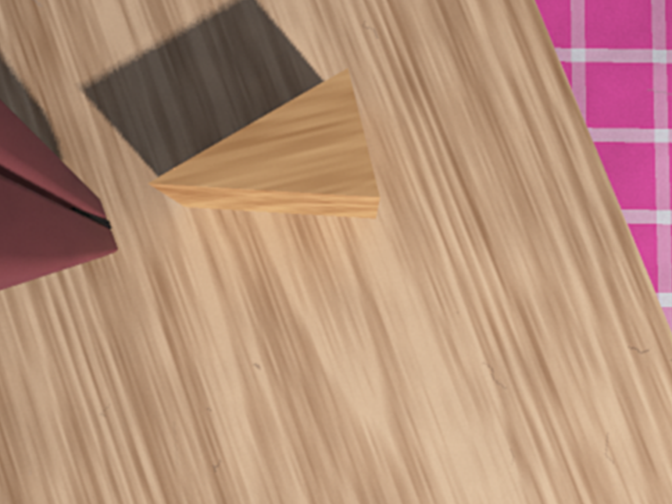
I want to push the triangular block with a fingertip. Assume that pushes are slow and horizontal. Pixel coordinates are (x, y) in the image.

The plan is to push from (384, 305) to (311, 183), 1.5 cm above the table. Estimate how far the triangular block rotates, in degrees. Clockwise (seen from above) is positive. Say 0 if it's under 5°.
-28
